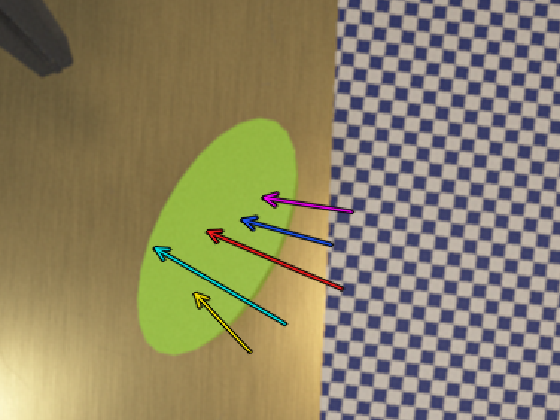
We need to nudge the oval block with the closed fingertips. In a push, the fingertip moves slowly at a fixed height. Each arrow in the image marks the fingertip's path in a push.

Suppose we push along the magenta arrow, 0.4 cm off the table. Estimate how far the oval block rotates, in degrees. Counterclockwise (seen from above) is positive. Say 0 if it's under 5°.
20
